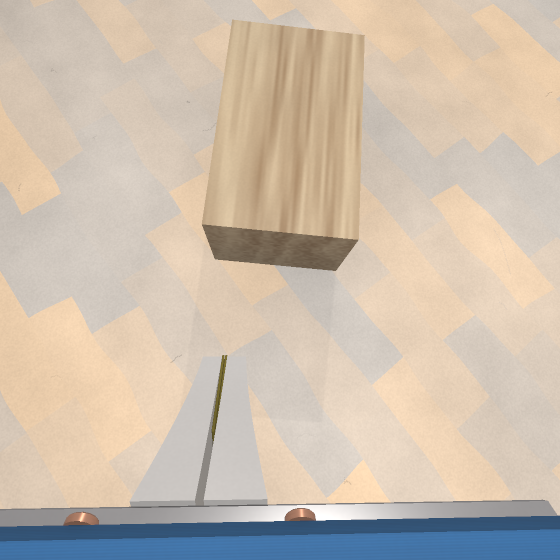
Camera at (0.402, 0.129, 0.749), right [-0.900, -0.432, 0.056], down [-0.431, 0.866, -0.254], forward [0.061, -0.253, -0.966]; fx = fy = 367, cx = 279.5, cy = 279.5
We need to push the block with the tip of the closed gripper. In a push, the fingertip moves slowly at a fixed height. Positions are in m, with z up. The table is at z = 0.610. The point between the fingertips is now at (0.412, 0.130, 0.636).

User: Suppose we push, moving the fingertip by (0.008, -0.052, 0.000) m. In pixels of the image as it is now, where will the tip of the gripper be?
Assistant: (277, 210)

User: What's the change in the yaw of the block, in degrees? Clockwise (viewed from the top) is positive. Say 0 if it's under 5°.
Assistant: 0

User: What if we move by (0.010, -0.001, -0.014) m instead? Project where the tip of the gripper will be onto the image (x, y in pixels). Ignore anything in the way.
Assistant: (205, 349)
